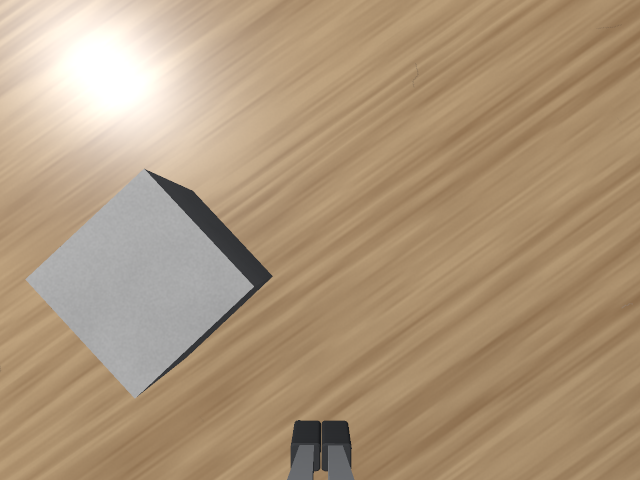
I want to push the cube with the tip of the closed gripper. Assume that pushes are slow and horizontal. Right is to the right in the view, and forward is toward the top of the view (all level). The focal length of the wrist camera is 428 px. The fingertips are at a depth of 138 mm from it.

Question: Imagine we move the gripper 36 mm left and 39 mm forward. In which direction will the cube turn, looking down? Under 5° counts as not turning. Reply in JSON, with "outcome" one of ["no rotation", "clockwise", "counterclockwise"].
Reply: {"outcome": "no rotation"}

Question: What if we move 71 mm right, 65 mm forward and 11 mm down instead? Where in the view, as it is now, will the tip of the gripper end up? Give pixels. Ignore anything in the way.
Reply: (522, 231)
